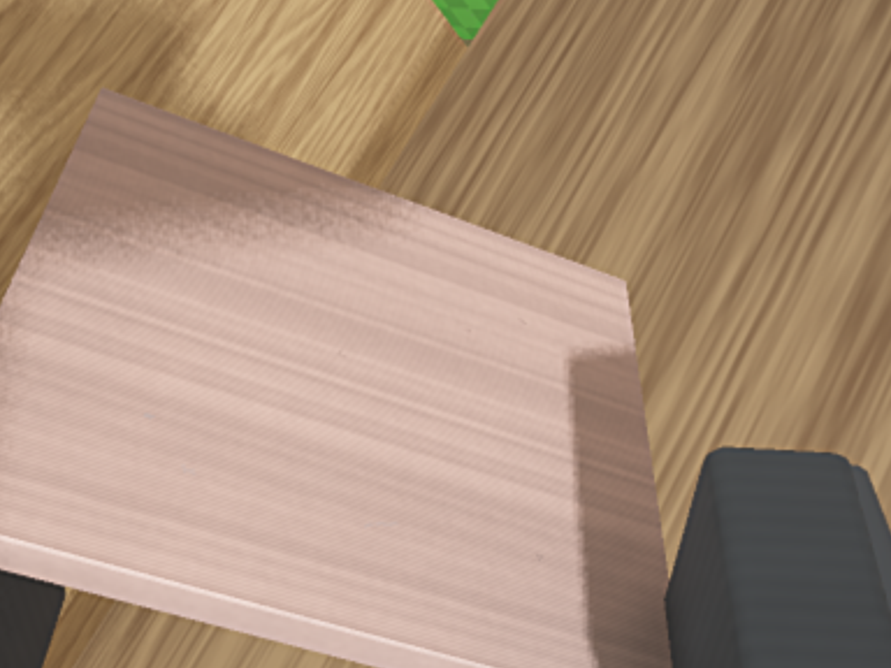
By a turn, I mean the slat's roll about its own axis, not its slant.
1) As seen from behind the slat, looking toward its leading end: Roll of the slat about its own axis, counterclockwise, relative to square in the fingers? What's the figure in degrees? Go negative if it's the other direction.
-22

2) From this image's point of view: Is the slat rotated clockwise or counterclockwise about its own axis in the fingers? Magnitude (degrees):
clockwise, 22°

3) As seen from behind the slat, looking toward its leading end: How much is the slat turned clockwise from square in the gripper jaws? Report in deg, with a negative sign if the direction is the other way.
22

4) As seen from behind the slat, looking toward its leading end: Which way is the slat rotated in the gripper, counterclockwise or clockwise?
clockwise
